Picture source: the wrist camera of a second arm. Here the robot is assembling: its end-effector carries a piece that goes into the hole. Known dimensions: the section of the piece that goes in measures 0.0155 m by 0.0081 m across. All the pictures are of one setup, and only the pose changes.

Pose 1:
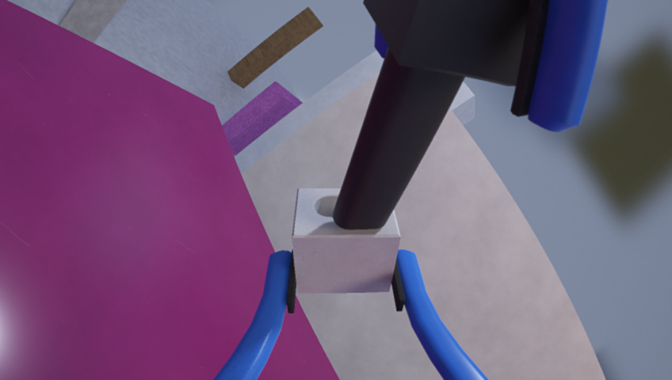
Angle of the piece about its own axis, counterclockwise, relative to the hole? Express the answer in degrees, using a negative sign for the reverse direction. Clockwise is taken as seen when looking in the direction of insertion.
+9
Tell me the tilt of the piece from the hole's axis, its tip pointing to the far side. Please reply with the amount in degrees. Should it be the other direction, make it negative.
+15
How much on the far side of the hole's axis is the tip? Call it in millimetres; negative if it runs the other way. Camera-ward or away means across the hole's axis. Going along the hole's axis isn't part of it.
-7.6
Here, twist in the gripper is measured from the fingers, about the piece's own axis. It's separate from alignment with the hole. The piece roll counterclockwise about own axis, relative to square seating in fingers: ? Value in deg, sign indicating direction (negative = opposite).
-16
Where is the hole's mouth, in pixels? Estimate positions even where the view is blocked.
(343, 205)
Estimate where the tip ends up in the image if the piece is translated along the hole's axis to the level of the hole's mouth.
(358, 223)
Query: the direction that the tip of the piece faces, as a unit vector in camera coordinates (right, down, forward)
[-0.19, 0.61, 0.77]
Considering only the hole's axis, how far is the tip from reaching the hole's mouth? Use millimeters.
1.6 mm

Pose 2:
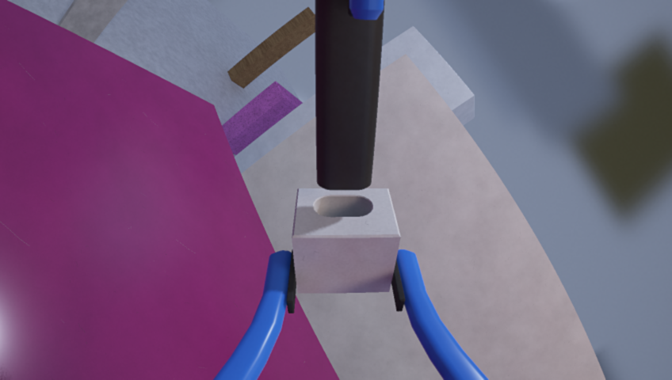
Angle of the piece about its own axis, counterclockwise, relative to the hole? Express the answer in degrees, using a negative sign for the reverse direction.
0
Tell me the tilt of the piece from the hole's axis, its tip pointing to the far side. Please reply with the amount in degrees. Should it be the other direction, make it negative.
0
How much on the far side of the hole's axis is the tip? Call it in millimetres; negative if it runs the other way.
0.0
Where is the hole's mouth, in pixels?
(343, 205)
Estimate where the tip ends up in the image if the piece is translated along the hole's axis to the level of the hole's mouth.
(343, 205)
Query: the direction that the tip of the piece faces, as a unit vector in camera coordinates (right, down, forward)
[-0.02, 0.81, 0.58]
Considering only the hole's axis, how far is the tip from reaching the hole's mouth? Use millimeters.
7.7 mm

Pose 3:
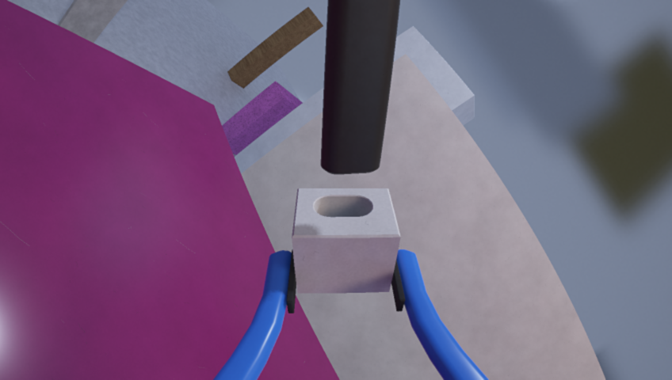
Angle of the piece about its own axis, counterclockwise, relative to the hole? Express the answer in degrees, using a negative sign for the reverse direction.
+9
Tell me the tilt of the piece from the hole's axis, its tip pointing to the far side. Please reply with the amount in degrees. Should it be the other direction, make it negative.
-1
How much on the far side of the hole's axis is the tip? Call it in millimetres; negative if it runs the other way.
-4.4
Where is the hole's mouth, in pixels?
(343, 205)
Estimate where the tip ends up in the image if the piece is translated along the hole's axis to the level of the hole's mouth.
(347, 215)
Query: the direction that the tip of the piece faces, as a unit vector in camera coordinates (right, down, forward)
[-0.06, 0.82, 0.57]
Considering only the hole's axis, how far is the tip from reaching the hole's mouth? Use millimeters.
15.9 mm

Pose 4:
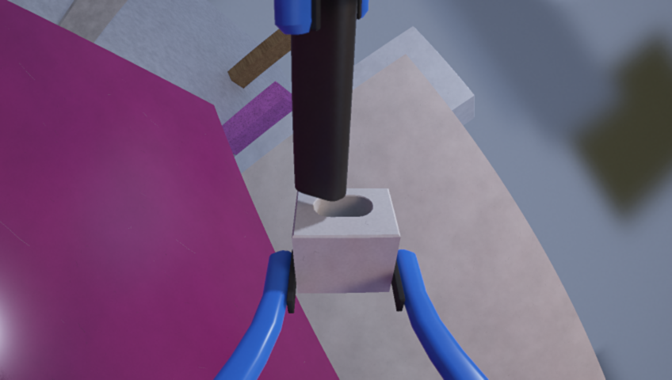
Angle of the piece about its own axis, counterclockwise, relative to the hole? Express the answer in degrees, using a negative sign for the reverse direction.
-24
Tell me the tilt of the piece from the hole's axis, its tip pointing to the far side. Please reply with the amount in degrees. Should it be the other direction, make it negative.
0
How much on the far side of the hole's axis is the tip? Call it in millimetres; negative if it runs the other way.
+0.2
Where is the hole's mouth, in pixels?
(343, 205)
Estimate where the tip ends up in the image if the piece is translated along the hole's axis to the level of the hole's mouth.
(320, 204)
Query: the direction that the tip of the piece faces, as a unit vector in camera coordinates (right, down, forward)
[-0.03, 0.82, 0.58]
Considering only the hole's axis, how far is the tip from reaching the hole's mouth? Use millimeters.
4.7 mm

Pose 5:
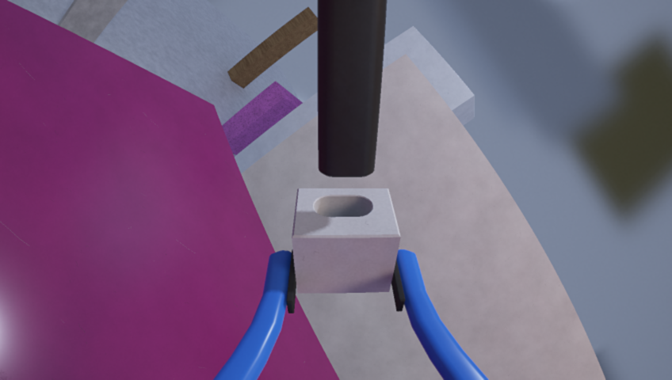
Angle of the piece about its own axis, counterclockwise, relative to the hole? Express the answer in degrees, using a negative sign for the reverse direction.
0
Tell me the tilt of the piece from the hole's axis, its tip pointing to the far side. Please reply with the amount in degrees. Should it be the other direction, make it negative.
0
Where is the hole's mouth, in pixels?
(343, 205)
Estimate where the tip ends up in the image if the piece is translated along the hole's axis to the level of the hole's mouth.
(344, 205)
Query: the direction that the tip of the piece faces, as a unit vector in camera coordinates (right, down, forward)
[-0.02, 0.81, 0.58]
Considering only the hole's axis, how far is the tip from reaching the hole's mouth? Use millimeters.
12.0 mm

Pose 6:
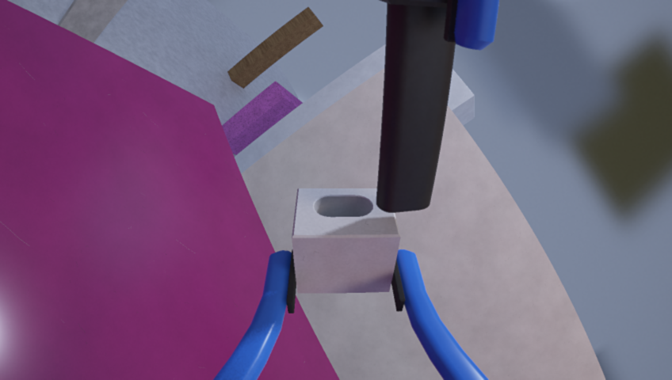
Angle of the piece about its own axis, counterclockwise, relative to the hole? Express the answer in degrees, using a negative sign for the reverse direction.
+6
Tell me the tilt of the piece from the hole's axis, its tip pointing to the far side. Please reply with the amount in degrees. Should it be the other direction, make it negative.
+2
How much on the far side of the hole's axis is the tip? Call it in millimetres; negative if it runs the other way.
-3.5
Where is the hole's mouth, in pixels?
(343, 205)
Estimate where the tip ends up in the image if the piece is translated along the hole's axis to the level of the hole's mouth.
(400, 218)
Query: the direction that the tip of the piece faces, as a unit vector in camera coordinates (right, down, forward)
[0.01, 0.80, 0.60]
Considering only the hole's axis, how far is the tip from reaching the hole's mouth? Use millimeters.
5.2 mm

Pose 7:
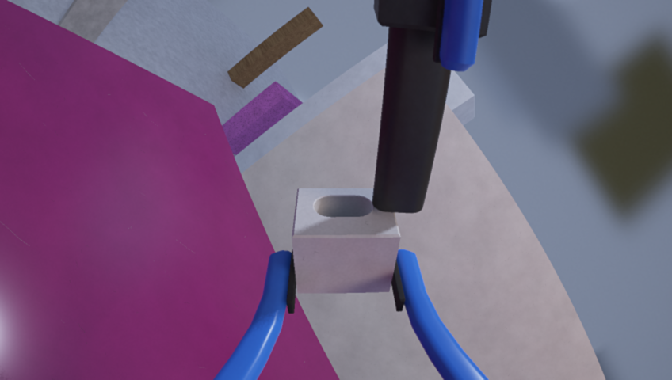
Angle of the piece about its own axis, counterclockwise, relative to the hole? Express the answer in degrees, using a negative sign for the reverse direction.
-5
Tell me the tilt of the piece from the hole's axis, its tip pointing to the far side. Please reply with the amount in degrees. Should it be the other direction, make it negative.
+3
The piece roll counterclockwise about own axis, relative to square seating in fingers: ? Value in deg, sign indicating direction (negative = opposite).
-5
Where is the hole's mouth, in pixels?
(343, 205)
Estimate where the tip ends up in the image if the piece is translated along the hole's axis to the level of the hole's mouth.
(397, 206)
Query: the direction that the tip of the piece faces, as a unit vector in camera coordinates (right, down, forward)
[-0.02, 0.78, 0.62]
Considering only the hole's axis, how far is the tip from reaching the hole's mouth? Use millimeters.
0.3 mm

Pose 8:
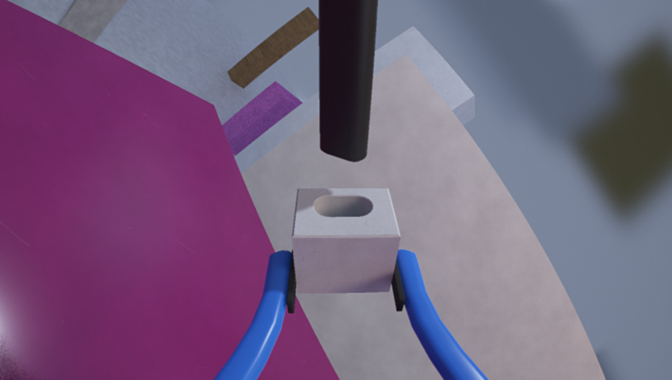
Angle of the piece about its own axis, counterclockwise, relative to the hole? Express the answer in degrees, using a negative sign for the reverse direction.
-30
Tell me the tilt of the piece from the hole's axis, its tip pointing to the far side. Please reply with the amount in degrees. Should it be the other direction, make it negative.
+5
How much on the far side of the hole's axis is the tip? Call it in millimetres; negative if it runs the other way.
+13.2
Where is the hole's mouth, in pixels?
(343, 205)
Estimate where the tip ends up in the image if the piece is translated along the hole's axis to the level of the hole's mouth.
(342, 180)
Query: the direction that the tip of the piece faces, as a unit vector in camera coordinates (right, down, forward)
[-0.02, 0.76, 0.65]
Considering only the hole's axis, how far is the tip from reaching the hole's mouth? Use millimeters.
10.4 mm
